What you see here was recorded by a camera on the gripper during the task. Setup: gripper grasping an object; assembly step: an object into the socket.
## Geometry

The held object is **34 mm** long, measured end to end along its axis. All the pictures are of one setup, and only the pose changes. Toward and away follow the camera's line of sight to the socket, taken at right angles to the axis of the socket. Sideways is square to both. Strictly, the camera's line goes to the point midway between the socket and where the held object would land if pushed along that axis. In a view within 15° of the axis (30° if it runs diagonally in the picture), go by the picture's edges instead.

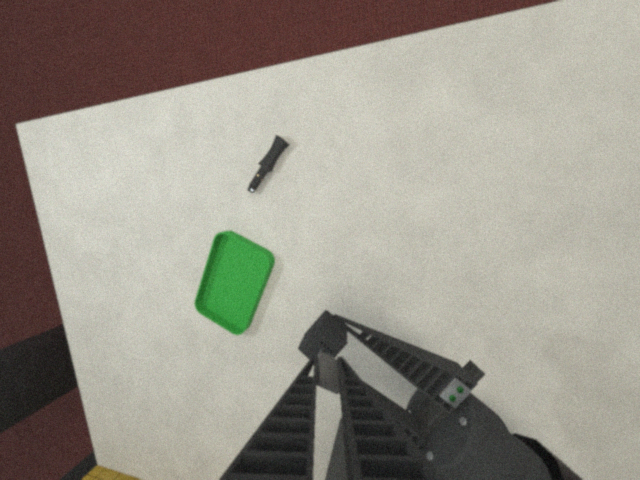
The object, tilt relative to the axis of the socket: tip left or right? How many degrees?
Left, 7°

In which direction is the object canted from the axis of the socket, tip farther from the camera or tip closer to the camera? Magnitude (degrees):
Closer, 3°

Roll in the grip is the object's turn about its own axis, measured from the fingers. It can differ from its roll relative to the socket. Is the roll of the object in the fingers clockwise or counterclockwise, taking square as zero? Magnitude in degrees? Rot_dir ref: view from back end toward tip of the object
Clockwise, 24°

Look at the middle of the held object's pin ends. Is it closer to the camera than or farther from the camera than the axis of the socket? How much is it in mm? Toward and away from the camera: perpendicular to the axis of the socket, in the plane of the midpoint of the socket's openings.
Farther, 1.8 mm

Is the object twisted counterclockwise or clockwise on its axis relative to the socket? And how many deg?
Counterclockwise, 15°

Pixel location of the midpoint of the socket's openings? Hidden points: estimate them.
(326, 347)

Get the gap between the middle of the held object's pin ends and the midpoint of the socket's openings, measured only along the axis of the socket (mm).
2.9 mm

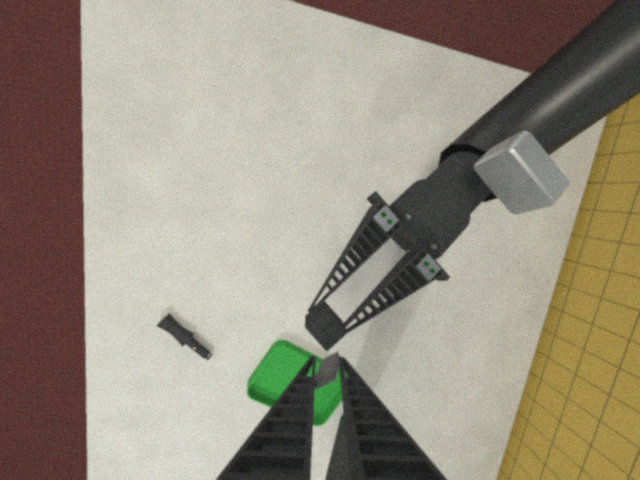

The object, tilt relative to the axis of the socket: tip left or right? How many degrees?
Right, 11°

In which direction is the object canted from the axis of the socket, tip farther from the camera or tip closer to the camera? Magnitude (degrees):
Farther, 5°

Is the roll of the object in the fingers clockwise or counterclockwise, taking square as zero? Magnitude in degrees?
Counterclockwise, 32°

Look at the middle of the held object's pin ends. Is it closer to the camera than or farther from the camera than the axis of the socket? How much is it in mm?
Farther, 7.0 mm

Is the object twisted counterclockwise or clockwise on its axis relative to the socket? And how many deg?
Clockwise, 11°

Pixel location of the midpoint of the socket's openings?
(327, 326)

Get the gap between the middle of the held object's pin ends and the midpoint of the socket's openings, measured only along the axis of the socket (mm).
30.2 mm

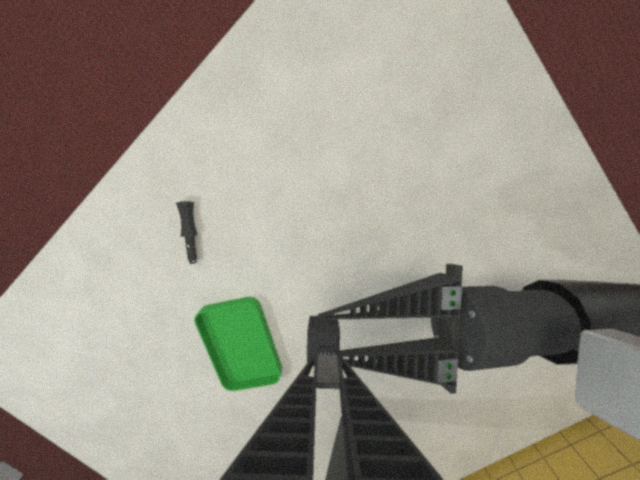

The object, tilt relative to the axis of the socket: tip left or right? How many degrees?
0°

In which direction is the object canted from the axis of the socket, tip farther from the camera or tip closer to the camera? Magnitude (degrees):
0°

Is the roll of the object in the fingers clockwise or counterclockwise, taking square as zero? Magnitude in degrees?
0°

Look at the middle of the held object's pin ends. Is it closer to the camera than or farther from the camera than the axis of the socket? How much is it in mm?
0.0 mm

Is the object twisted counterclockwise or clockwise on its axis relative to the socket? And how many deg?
0°

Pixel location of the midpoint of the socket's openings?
(326, 346)

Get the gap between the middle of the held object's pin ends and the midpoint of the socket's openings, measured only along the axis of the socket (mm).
8.2 mm

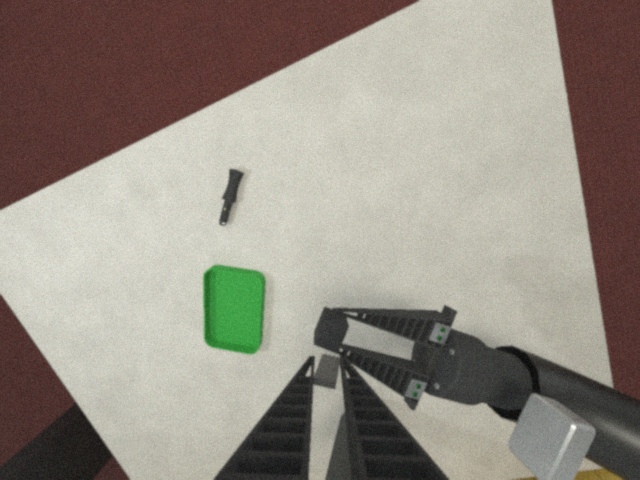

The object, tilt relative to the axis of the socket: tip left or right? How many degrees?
Right, 9°

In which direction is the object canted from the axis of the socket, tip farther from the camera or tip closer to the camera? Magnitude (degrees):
Farther, 3°

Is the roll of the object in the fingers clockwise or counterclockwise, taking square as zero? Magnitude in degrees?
Clockwise, 6°

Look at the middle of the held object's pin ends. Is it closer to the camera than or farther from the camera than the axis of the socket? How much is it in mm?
Closer, 7.7 mm

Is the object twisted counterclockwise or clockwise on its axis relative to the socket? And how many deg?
Counterclockwise, 15°

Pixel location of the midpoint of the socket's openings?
(334, 335)

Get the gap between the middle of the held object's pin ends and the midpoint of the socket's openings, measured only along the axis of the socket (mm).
46.0 mm

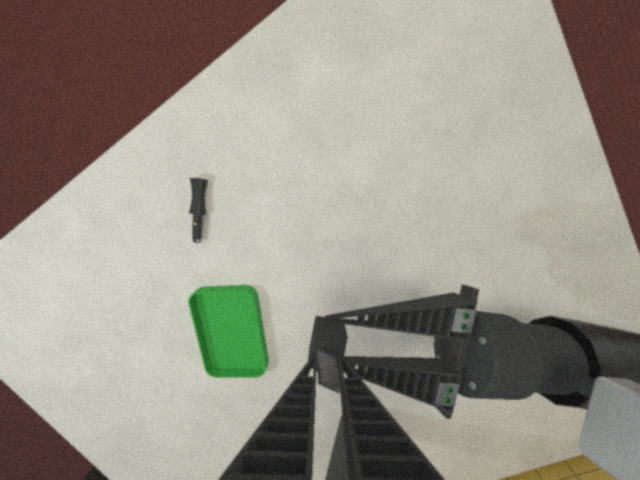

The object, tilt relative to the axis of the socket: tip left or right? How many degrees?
Left, 3°

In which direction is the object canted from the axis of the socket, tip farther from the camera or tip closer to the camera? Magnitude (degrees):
Closer, 1°

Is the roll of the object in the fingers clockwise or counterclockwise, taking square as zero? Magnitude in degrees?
Clockwise, 25°

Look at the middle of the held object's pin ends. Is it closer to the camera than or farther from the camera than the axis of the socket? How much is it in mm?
Farther, 0.5 mm

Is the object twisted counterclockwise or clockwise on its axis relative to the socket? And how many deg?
Clockwise, 16°

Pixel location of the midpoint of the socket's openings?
(331, 351)

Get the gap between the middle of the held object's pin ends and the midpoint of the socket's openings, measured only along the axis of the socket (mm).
0.4 mm

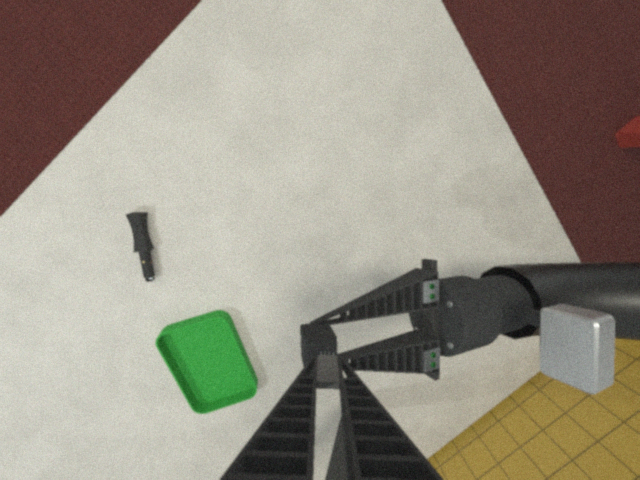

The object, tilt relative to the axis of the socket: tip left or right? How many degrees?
Right, 10°

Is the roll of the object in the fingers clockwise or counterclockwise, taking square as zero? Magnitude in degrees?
0°

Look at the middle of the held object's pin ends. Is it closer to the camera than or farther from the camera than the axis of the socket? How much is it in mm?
Closer, 3.5 mm

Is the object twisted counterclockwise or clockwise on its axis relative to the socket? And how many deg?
Clockwise, 4°

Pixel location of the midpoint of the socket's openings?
(325, 354)

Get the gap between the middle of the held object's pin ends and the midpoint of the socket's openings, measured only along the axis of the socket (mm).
5.7 mm

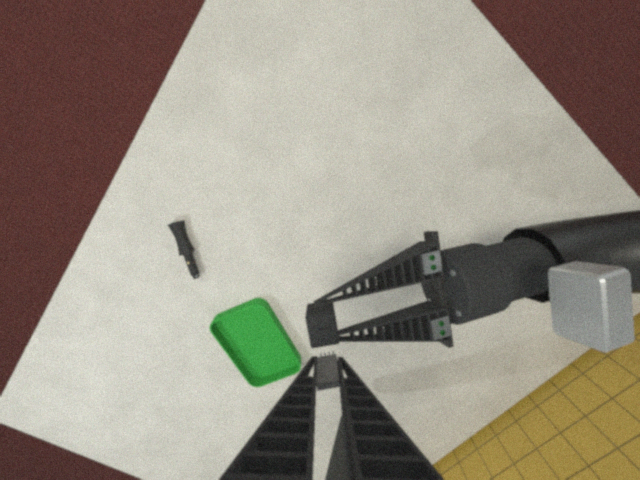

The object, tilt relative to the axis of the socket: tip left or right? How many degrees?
0°

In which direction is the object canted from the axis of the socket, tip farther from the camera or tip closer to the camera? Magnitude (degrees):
Farther, 3°

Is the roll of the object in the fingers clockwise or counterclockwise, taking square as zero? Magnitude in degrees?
Counterclockwise, 12°

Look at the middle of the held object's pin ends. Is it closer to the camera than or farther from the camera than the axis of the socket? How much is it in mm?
Farther, 3.5 mm

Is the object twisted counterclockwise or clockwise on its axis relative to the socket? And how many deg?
Counterclockwise, 1°

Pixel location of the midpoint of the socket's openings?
(325, 328)

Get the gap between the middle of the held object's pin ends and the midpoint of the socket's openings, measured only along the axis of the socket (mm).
27.6 mm

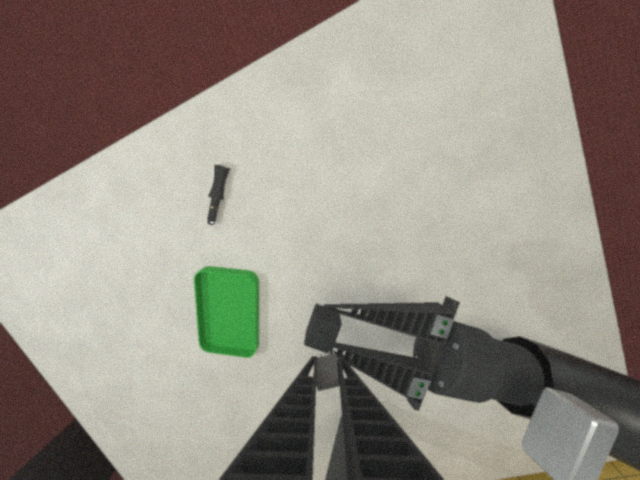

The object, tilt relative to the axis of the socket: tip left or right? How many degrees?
0°

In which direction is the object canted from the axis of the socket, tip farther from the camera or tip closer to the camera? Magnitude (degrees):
0°

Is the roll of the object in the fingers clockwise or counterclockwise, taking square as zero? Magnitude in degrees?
Counterclockwise, 15°

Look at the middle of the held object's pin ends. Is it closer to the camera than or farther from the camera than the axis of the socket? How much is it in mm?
Farther, 0.1 mm

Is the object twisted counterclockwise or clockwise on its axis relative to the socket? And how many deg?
Counterclockwise, 33°

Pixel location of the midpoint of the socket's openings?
(326, 334)

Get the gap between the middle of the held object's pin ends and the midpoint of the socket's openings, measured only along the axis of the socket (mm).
28.4 mm
